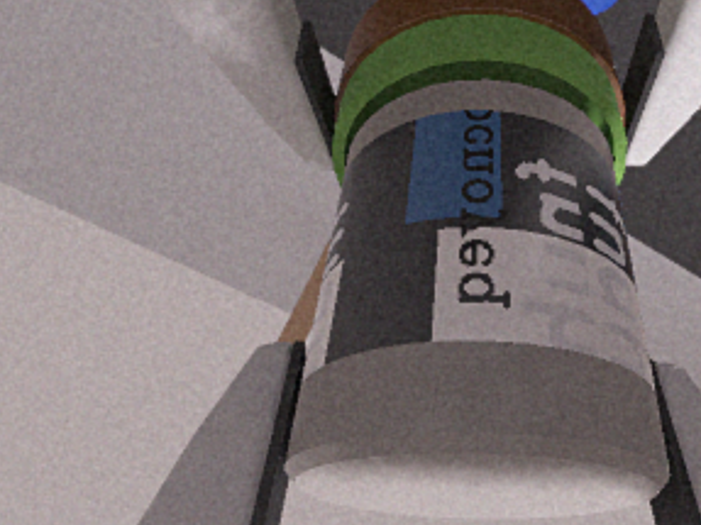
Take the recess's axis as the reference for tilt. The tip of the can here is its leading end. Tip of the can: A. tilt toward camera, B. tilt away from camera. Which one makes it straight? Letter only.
B
